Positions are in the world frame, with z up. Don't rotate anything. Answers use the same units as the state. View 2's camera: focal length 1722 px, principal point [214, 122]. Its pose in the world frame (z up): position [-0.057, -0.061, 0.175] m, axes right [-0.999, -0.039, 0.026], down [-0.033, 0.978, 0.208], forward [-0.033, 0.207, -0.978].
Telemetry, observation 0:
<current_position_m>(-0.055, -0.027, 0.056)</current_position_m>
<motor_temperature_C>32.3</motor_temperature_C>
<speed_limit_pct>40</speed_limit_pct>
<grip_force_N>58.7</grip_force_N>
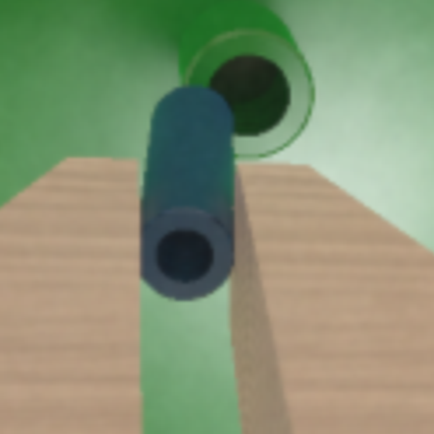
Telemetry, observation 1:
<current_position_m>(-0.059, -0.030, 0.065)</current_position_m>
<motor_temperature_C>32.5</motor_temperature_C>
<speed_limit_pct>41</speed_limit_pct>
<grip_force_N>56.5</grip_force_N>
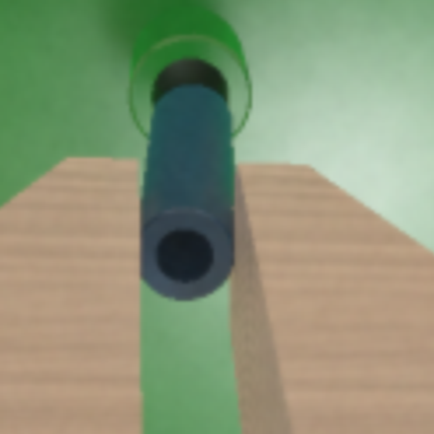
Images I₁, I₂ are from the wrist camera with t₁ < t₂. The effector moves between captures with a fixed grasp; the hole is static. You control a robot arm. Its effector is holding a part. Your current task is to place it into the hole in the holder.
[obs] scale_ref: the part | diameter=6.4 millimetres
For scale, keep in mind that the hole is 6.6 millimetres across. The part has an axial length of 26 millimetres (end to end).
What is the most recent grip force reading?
56.5 N

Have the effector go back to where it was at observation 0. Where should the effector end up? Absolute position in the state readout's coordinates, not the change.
(-0.055, -0.027, 0.056)

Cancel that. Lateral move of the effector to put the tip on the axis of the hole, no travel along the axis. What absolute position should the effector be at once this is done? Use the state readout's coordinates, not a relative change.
(-0.059, -0.030, 0.065)
